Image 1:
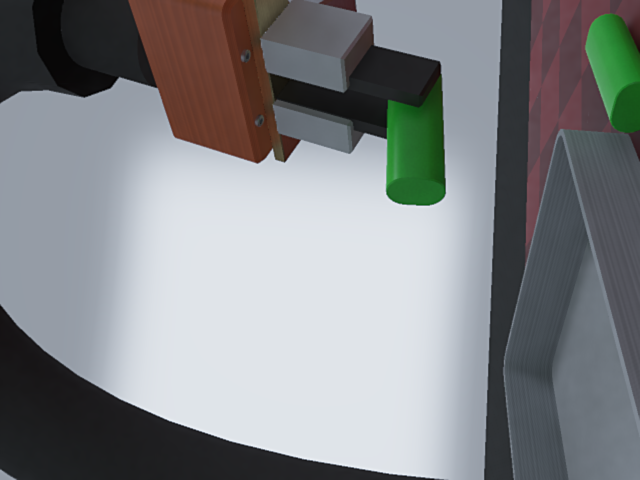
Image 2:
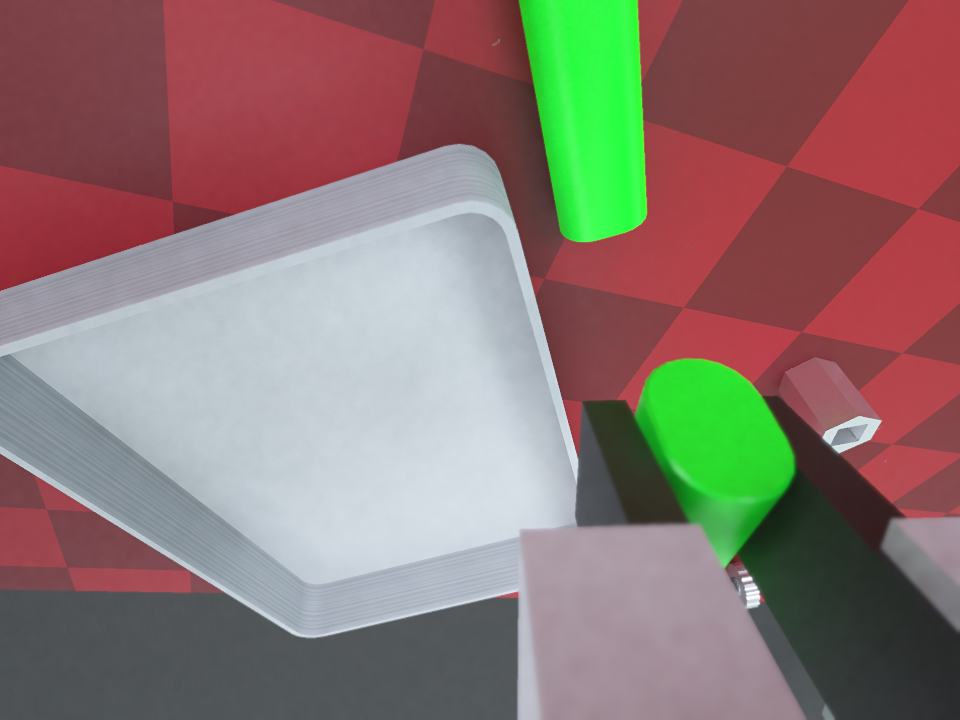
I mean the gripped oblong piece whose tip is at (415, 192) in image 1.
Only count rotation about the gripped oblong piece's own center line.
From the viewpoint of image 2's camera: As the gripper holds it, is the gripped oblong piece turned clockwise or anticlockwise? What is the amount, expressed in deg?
6° anticlockwise
